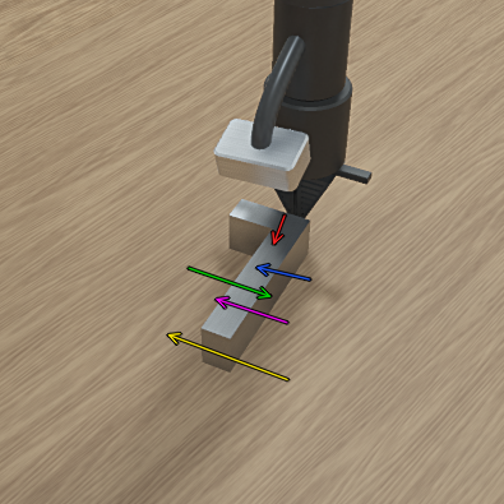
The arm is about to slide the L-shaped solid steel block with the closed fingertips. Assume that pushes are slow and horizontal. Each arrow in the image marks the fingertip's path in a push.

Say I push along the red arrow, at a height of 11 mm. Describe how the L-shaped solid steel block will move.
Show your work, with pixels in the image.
The push goes from [284, 215] to [274, 243].
In the image, it goes mostly down.
The center of mass is at [258, 275]. Projected to the push's height, it's at [258, 281].
The push's line passes through the center of mass.
Pushing down, through the center of mass, slides it with almost no turn.
Answer: It slides along with almost no turn.
